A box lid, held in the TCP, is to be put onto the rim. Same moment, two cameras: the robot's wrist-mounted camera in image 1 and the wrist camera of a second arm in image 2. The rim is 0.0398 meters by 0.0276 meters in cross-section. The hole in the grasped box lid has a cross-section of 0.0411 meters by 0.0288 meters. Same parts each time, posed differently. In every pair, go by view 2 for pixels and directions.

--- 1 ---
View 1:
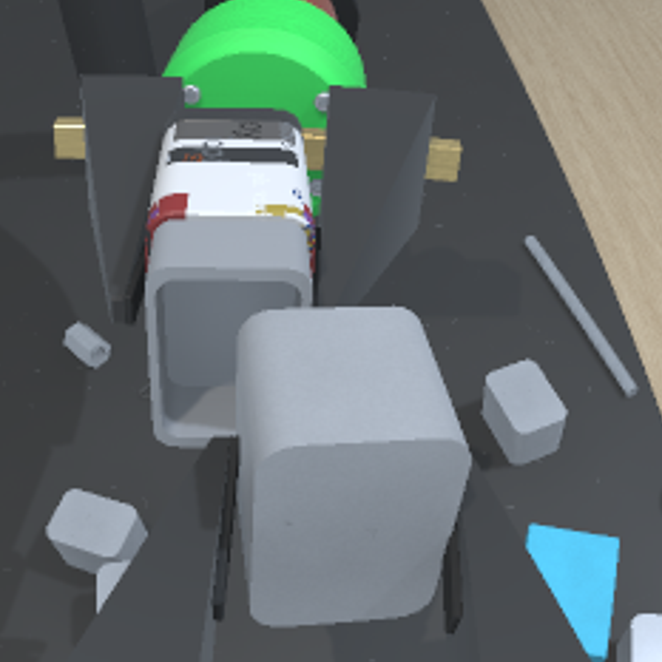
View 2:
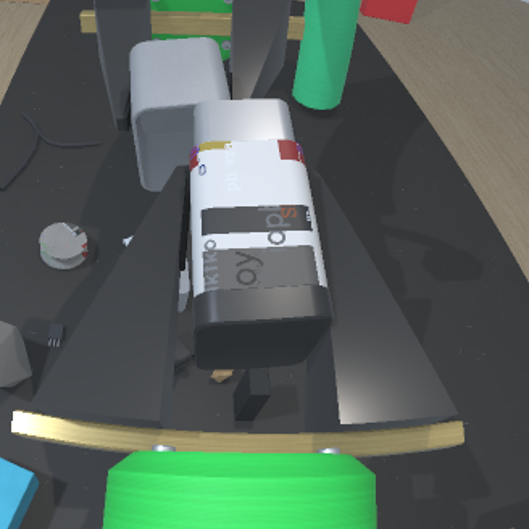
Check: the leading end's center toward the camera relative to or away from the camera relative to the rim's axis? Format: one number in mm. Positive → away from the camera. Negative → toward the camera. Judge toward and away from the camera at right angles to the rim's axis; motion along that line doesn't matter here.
6

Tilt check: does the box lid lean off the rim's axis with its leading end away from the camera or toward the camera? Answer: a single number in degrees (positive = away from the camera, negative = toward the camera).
-0.7

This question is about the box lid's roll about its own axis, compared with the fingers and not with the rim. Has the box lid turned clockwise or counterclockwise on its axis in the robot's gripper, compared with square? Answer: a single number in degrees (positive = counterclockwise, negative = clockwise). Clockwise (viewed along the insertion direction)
-0.2

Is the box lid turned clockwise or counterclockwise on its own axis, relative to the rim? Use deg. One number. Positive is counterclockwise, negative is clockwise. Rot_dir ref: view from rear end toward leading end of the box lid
0.0
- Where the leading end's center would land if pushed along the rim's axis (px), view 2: (184, 158)

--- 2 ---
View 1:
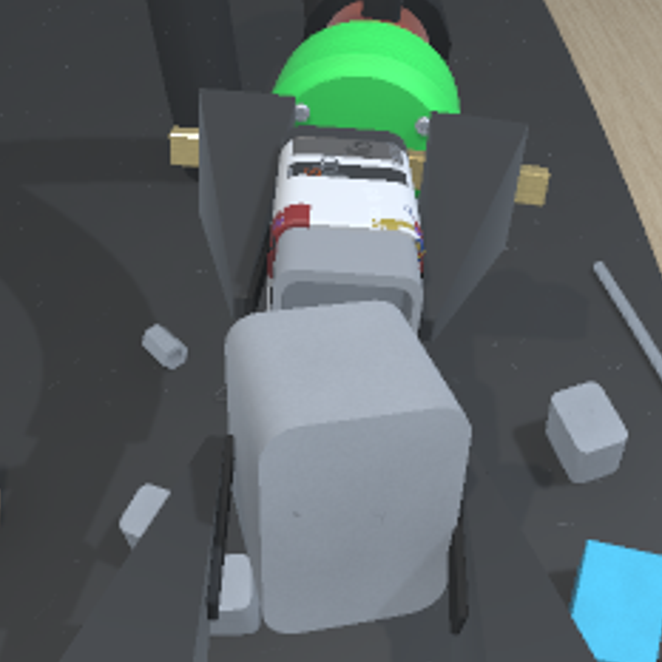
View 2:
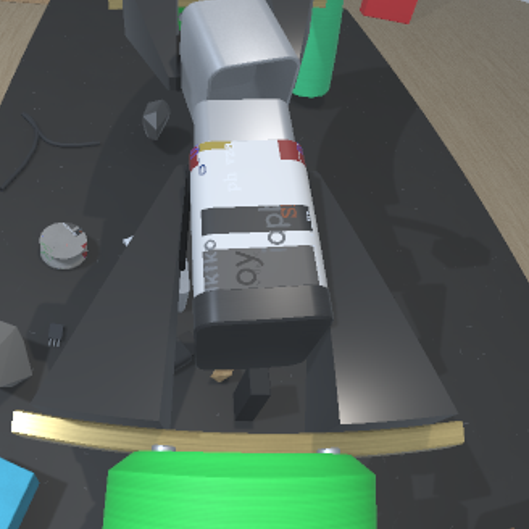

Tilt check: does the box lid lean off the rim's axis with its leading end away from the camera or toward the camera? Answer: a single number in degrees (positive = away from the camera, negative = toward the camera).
6.9

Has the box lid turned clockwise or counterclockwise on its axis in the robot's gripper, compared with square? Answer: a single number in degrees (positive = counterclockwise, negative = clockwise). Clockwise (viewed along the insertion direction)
3.2

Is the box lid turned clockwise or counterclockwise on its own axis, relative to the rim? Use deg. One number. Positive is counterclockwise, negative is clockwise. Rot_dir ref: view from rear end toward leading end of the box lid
2.6
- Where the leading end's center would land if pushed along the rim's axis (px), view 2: (253, 142)

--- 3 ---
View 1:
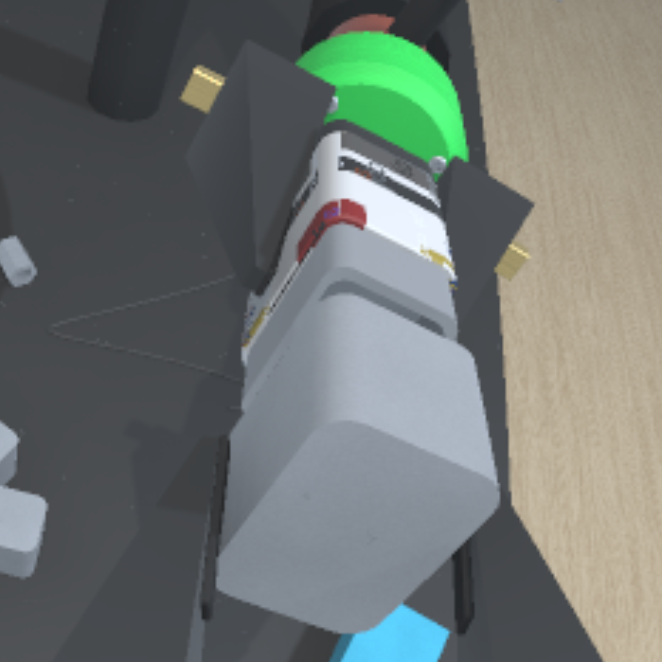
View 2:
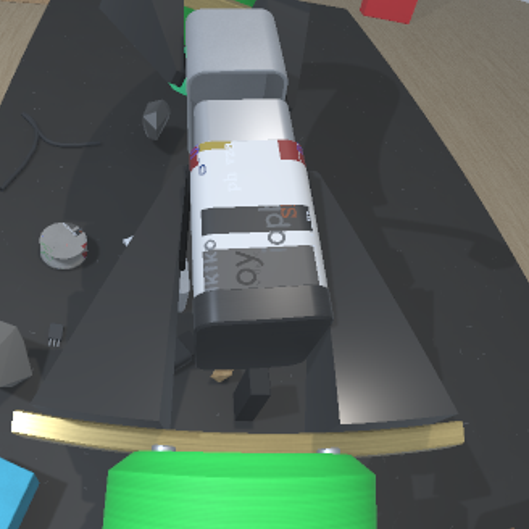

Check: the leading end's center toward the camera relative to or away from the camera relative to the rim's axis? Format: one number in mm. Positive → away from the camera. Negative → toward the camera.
0

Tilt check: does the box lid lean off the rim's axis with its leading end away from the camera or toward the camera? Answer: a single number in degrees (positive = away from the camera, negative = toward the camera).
0.0

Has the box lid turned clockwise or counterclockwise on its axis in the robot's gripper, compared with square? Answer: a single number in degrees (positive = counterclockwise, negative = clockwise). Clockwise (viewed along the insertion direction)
-24.9

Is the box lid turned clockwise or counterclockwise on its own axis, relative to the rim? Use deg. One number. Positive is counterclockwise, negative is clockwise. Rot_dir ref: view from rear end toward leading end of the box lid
0.0
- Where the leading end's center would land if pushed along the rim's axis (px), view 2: (237, 144)

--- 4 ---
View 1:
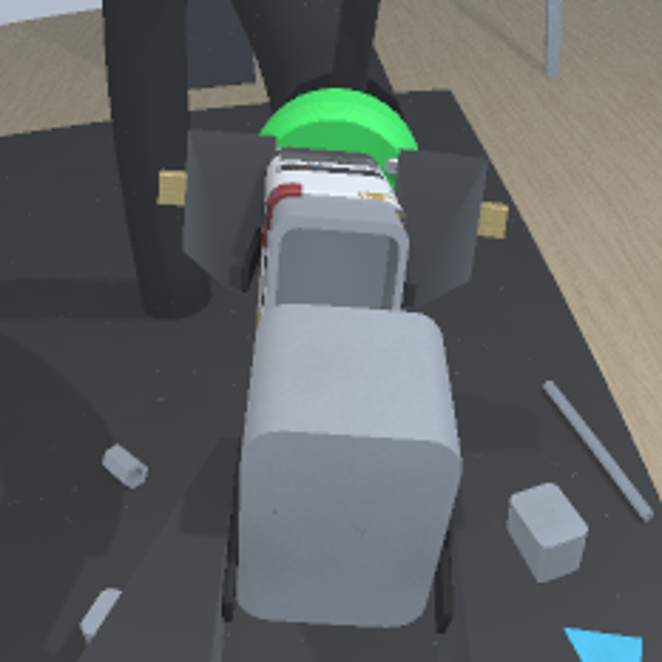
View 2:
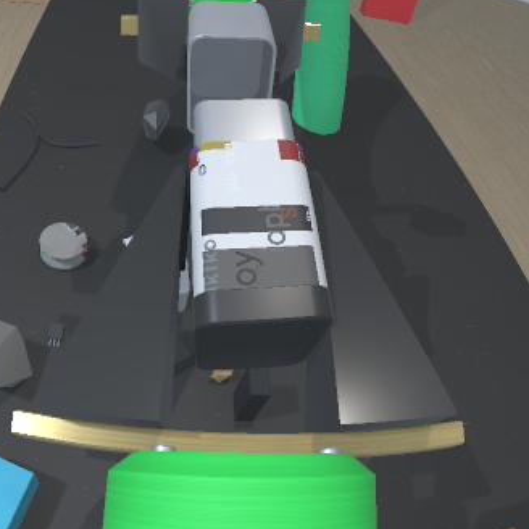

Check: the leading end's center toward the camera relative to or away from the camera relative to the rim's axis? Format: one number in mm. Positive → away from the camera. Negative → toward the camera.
6

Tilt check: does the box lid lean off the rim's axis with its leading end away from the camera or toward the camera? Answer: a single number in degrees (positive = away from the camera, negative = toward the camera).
-13.1

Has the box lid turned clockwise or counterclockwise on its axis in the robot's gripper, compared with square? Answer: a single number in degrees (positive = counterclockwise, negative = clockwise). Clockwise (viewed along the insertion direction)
-0.4

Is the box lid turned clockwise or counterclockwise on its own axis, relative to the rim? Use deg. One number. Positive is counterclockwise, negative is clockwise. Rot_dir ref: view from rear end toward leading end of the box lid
1.2
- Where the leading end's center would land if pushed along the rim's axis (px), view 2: (236, 156)

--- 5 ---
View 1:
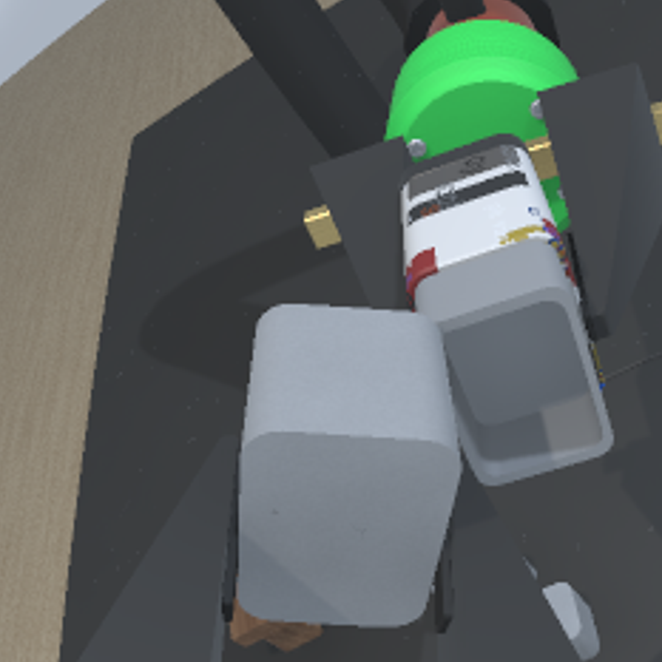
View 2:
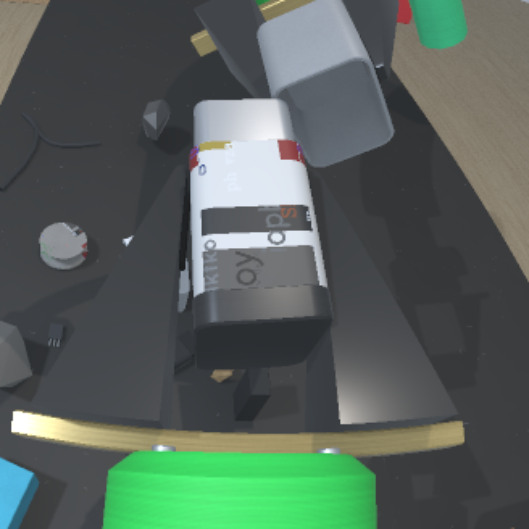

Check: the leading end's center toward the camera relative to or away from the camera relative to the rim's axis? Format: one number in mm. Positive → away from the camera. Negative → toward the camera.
-2

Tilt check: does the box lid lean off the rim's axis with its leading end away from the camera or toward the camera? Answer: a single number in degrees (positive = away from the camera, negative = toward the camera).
-1.7

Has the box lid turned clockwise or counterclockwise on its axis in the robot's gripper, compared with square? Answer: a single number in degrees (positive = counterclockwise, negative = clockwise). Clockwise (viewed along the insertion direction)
0.0

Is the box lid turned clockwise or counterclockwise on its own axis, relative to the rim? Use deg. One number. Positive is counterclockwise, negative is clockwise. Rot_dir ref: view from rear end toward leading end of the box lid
-28.1
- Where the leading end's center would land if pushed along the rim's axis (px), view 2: (339, 121)
